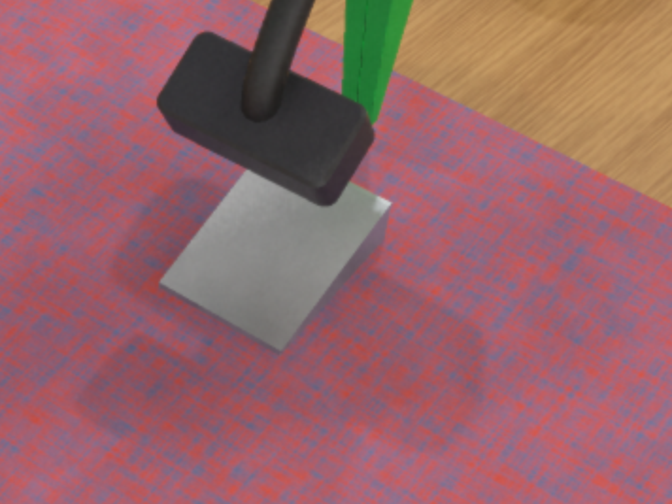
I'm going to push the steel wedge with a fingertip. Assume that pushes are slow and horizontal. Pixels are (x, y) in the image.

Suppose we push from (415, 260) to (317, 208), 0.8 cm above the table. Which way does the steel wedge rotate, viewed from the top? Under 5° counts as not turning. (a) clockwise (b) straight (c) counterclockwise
c
